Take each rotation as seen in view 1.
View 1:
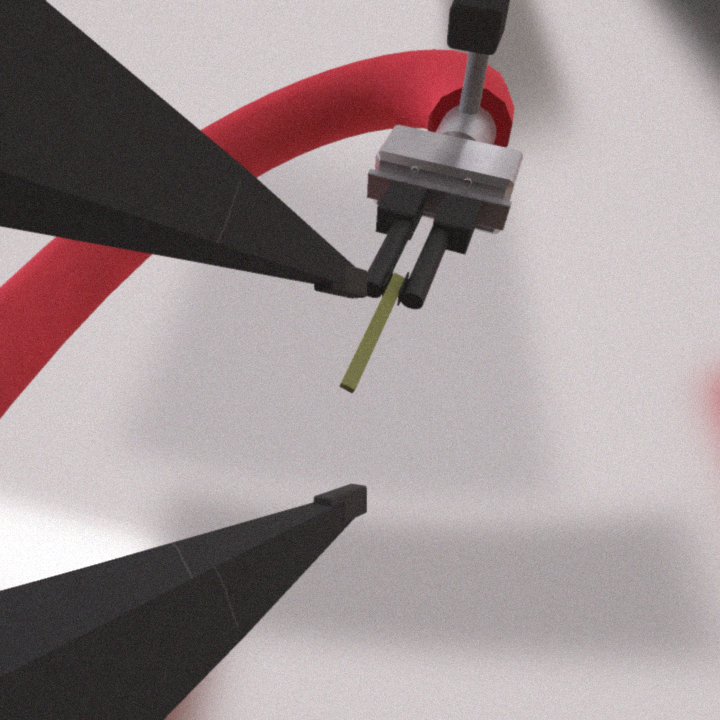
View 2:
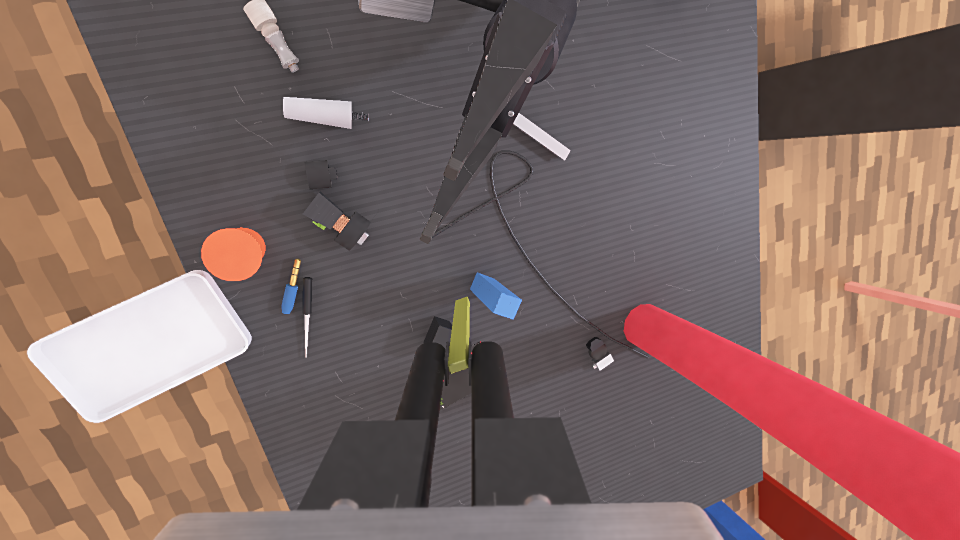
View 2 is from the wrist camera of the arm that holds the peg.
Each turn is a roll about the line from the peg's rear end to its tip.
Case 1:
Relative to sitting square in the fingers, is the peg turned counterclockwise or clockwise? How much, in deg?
18° clockwise
